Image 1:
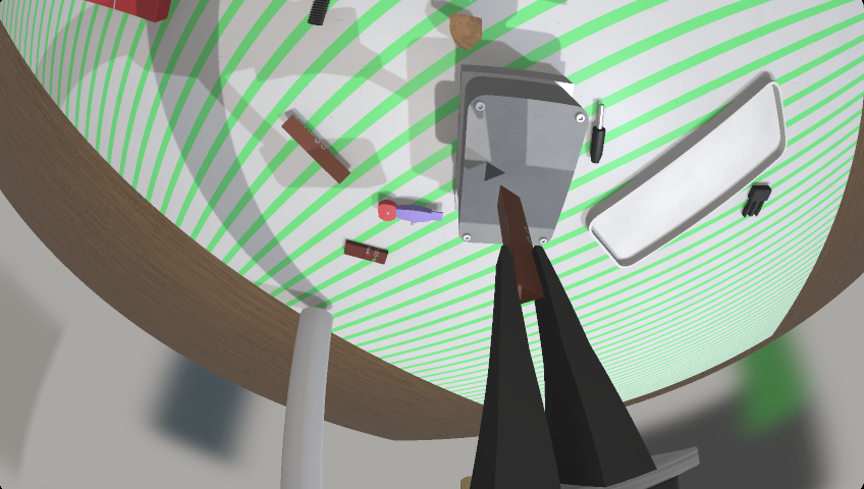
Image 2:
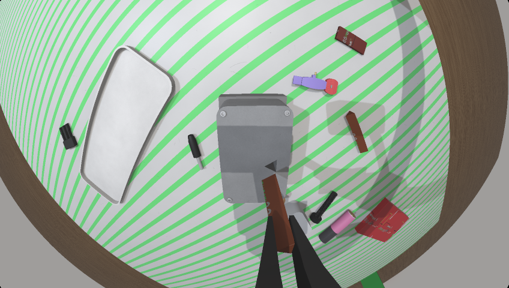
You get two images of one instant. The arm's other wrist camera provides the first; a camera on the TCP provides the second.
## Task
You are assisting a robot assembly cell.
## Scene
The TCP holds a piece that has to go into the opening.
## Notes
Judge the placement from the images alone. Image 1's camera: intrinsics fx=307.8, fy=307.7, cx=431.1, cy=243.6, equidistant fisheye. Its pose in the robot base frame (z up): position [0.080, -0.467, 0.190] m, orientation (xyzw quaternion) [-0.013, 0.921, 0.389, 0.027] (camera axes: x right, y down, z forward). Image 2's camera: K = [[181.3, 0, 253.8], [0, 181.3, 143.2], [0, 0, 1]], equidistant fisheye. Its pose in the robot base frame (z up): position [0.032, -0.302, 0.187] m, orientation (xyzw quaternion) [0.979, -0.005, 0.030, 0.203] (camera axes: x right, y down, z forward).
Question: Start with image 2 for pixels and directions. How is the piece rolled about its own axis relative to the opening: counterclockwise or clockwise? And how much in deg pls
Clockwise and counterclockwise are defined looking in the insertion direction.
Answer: 0 deg
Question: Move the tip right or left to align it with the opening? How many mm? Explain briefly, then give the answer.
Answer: Tip at (270, 179), opening at (272, 166)
Gap along the axis ≈ 20.2 mm
Pushed straight in, it lands at (267, 166)
Its miss has a component of 5.1 px left
Scale that way ≈ 1.15 px/mm
Offset = 5.1 / 1.15 = 4.4 mm
Final answer: 4.4 mm right
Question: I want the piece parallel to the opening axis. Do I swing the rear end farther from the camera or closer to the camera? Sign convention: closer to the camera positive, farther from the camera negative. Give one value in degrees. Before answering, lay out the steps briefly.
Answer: Tip at (270, 179)
50 mm back along its center line: (283, 233)
If it were straight, that would be at (282, 229)
The difference has a component of 4.7 px farther from the camera
At about 1.03 px/mm, that's 4.7 / 1.03 = 4.6 mm
Its rear end leans asin(4.6 / 50) = 5° that way, so its tip points closer to the camera
Final answer: 5
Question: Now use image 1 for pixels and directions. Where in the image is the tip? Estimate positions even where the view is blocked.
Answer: (505, 195)
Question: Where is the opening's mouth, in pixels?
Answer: (492, 172)
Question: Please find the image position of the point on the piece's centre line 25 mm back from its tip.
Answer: (512, 228)
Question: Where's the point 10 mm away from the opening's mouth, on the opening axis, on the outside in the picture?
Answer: (494, 182)
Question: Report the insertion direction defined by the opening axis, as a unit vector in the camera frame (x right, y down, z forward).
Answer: [0.06, -0.72, 0.70]
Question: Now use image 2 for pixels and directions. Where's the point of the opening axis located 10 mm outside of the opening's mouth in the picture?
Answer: (274, 172)
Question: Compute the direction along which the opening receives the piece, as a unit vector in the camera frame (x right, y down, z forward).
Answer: [-0.06, -0.40, 0.92]
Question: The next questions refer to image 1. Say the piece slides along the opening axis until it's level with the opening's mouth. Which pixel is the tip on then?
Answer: (500, 172)
